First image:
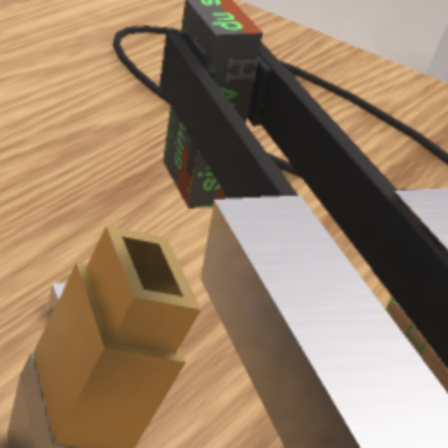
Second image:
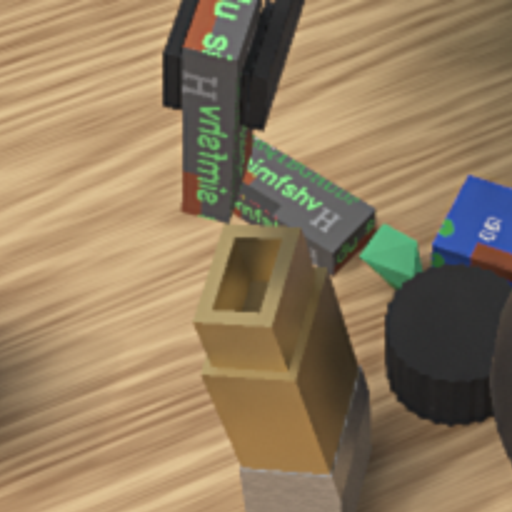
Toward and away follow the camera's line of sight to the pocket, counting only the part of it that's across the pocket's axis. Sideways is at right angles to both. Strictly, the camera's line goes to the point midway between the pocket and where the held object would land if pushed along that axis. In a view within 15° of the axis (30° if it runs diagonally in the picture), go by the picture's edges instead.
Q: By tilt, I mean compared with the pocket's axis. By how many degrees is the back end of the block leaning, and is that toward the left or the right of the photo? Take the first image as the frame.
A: 14°, toward the left.
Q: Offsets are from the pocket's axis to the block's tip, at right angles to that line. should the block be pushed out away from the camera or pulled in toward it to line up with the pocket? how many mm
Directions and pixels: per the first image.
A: pushed out away from the camera, 0.9 mm
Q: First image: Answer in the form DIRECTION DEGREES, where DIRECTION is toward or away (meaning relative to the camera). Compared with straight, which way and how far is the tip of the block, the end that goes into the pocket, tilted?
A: away 10
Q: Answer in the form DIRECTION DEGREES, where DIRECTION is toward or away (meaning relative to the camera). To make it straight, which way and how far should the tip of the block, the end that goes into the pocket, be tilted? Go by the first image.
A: toward 10
